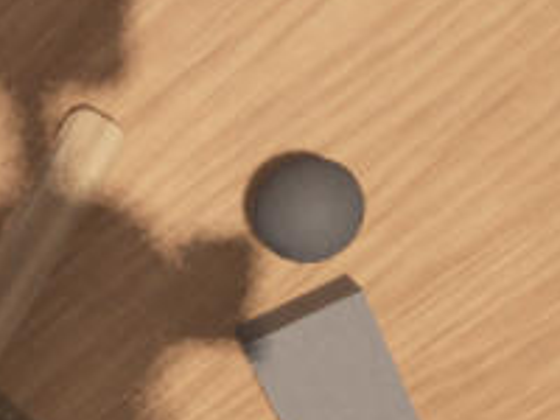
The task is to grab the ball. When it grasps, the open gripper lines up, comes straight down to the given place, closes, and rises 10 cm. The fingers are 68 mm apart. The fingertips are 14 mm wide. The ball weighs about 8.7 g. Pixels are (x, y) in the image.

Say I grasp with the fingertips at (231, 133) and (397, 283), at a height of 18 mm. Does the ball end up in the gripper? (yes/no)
yes
